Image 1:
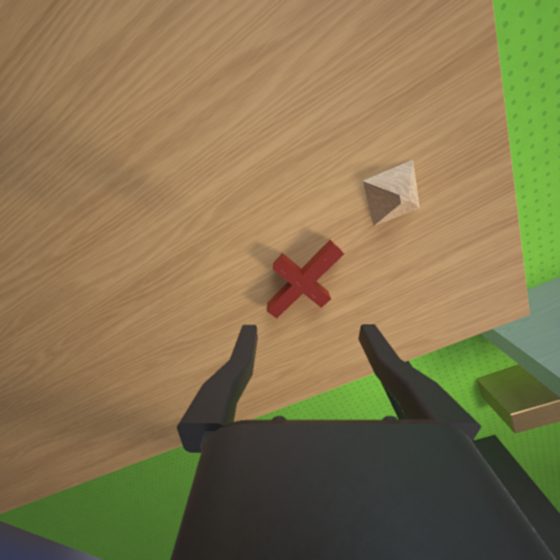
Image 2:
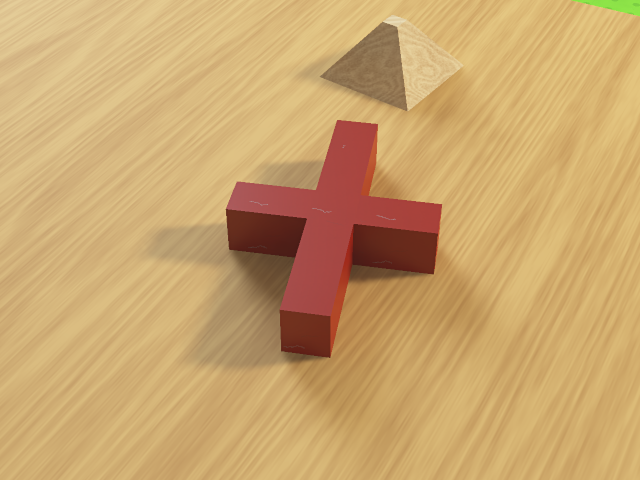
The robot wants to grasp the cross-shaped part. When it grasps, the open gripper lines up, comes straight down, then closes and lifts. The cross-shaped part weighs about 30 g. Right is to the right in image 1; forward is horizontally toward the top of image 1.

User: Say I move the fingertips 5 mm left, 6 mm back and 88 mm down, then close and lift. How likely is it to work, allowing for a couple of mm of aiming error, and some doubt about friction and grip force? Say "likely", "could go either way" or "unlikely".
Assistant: likely
